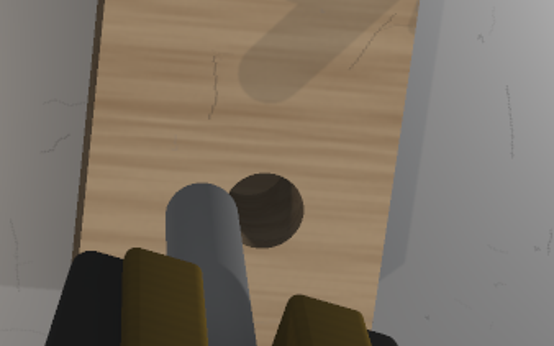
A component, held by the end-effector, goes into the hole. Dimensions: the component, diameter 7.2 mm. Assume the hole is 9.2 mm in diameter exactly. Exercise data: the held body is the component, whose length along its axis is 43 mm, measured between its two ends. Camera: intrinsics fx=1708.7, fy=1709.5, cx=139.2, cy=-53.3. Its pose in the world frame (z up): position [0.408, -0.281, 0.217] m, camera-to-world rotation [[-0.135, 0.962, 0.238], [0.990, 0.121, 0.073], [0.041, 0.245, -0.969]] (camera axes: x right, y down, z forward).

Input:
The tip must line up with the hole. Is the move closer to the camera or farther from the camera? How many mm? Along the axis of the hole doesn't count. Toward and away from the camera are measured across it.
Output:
Farther, 10 mm
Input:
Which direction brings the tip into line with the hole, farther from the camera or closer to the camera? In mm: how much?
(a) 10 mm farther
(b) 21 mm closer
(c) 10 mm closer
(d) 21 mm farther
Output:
a
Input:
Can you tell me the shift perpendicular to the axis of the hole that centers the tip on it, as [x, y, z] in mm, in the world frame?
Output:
[7.3, 9.8, 0.0]
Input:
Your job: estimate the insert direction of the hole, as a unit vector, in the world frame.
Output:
[0.00, 0.00, -1.00]
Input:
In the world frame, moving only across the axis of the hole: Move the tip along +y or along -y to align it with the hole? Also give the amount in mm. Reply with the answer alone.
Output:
+y, 10 mm
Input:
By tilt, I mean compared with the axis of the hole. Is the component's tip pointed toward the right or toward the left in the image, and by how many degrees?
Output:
Toward the right, 2°
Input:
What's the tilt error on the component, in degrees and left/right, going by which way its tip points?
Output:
2° right
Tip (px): (201, 217)
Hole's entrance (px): (263, 211)
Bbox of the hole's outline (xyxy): [223, 173, 303, 248]
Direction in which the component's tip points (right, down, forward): [0.00, -0.24, 0.97]
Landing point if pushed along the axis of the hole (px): (187, 140)
